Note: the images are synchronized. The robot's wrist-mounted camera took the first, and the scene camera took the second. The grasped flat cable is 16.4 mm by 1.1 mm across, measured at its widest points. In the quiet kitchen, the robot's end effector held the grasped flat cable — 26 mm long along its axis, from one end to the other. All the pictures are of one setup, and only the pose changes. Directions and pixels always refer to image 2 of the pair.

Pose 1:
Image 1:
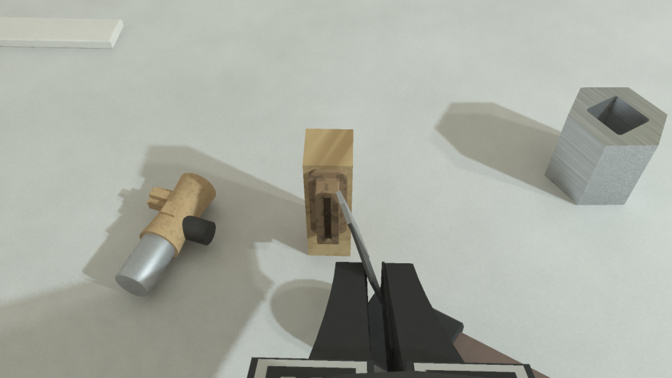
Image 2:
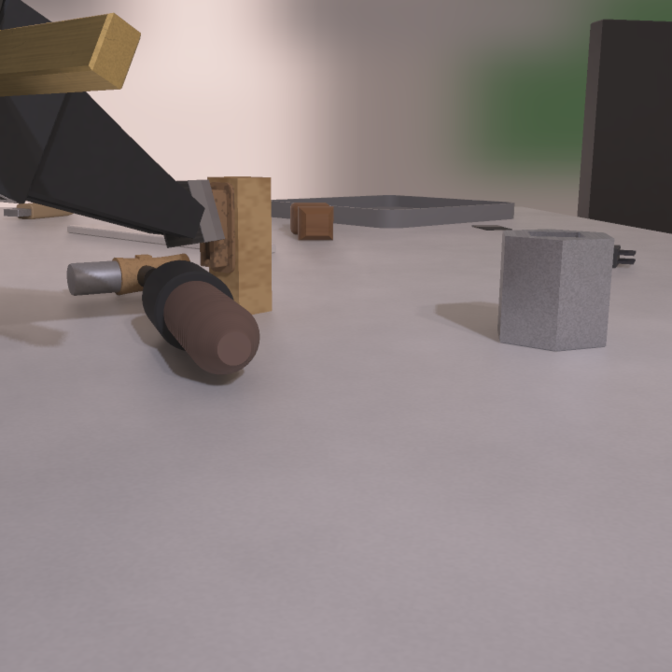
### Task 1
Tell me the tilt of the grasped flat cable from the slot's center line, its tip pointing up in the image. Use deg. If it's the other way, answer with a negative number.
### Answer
1
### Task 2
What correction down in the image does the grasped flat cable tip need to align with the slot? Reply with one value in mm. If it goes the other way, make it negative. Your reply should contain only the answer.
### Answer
5
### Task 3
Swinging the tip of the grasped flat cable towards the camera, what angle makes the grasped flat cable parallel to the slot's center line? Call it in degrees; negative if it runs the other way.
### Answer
17
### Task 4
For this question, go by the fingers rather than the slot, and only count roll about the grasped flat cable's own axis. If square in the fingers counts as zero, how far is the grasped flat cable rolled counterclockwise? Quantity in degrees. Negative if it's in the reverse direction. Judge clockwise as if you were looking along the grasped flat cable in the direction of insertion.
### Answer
17

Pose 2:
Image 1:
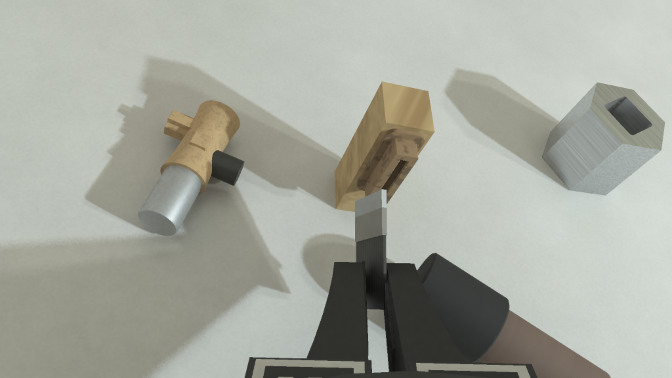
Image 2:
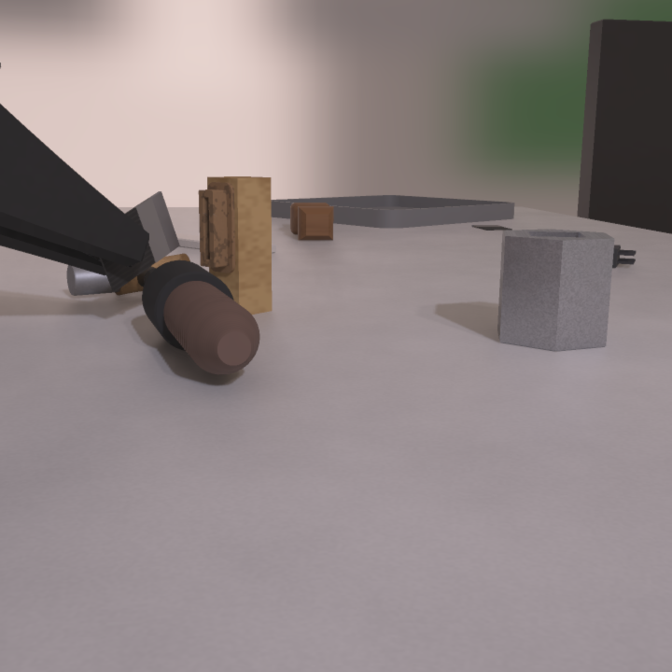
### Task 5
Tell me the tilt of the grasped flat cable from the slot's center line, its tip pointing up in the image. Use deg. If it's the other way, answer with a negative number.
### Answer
23
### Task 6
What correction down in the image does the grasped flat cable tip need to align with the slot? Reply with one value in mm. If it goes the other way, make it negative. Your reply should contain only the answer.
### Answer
3
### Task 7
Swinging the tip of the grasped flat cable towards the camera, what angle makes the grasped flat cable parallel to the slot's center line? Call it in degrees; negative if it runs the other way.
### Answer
3
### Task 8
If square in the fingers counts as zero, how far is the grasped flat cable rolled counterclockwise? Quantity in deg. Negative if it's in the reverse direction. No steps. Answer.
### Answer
-20

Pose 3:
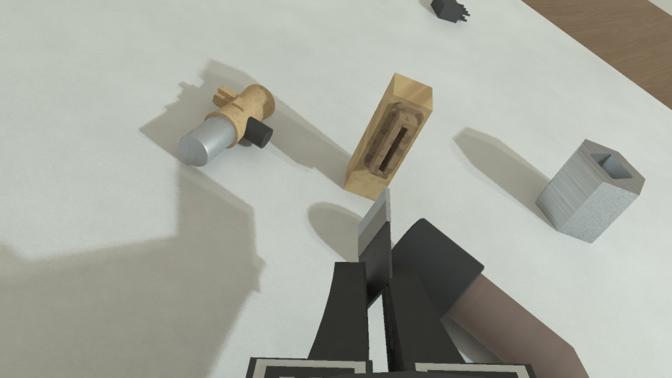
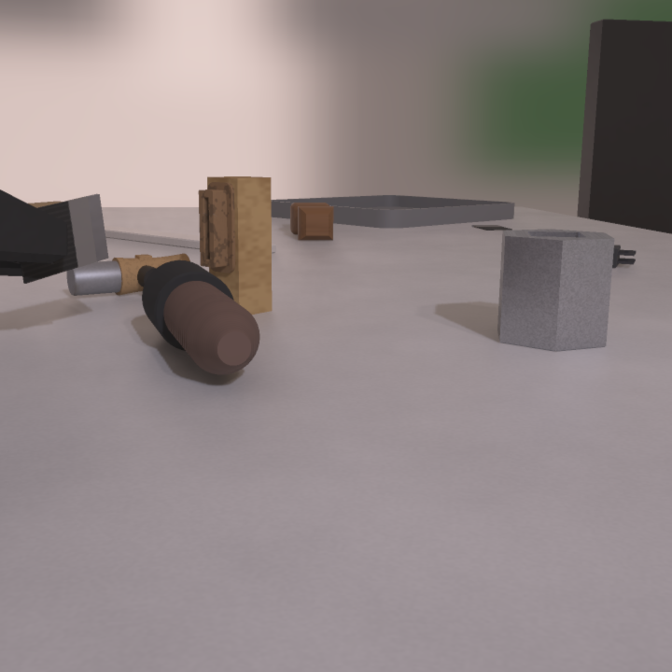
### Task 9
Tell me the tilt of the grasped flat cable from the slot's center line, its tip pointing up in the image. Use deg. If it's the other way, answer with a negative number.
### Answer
8
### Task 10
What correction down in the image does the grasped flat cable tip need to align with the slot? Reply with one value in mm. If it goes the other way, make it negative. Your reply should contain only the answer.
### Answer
3
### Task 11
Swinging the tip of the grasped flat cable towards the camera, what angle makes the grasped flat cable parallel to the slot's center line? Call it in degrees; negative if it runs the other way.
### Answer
7
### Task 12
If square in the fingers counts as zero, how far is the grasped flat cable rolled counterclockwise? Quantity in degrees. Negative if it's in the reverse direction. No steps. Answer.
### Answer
-22

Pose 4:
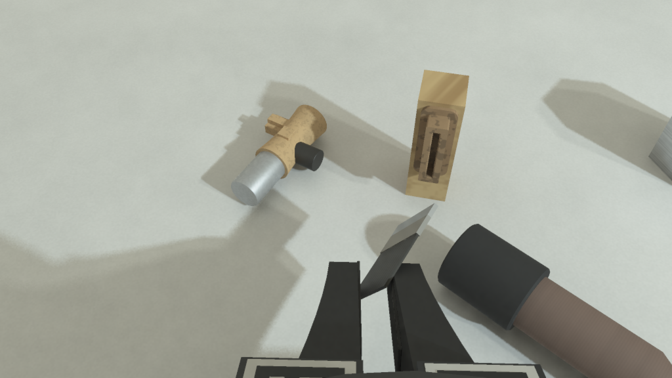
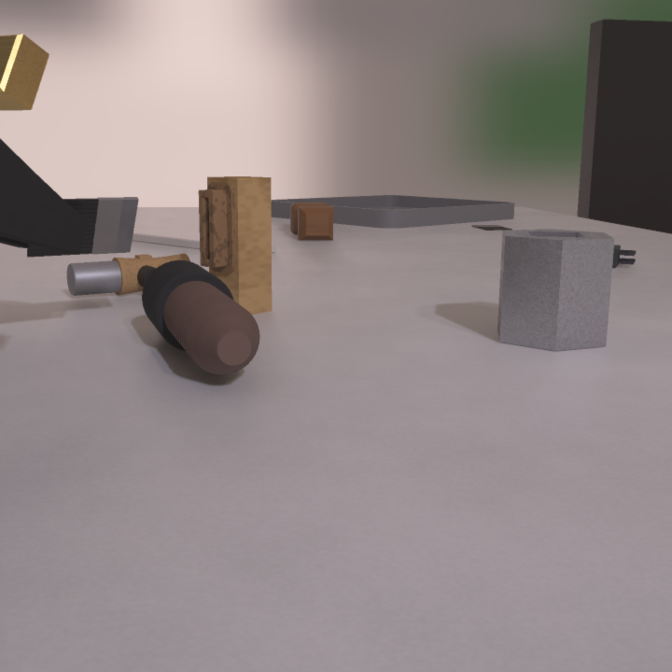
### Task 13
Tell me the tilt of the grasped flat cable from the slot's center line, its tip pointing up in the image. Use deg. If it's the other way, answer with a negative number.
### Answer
-2
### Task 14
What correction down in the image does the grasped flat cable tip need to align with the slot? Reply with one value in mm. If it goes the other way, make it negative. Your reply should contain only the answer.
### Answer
2
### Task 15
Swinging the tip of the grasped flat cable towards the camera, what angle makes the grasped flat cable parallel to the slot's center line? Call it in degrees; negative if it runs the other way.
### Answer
-18
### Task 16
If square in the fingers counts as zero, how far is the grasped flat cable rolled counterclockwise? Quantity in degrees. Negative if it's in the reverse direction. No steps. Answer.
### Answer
-30
